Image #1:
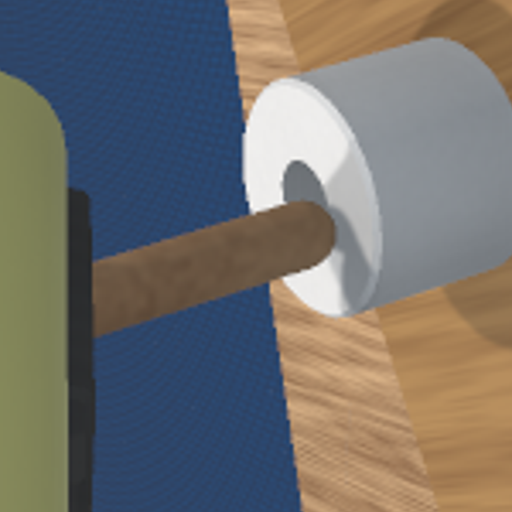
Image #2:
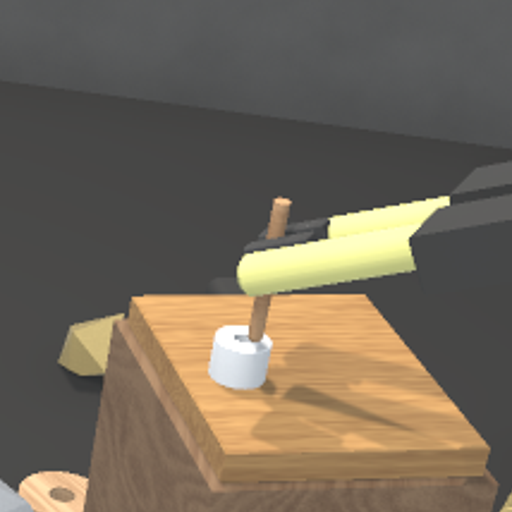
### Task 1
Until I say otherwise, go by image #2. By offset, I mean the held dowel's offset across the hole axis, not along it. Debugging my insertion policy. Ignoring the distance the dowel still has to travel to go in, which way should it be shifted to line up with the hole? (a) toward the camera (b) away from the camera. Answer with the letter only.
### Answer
b
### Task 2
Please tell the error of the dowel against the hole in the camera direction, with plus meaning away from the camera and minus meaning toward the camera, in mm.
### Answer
-1 mm
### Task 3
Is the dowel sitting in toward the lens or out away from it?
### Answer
in
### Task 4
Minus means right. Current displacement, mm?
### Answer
-3 mm
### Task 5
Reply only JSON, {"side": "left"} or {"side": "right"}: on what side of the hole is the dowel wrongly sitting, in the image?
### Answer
{"side": "right"}
